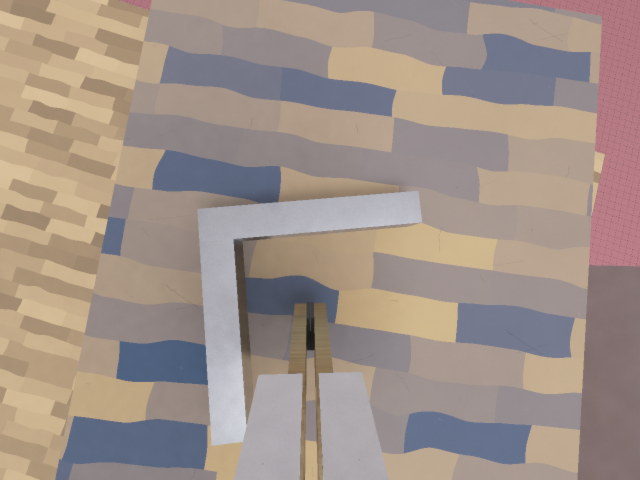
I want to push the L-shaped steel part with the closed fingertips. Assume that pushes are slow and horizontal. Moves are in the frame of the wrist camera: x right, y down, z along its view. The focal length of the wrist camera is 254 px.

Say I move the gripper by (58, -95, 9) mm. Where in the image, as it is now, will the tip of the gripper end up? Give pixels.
(402, 163)

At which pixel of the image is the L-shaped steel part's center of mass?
(274, 270)

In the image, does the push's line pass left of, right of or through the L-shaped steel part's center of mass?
Right of it

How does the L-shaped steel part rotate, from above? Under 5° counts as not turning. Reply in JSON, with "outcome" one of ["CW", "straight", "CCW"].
{"outcome": "CCW"}
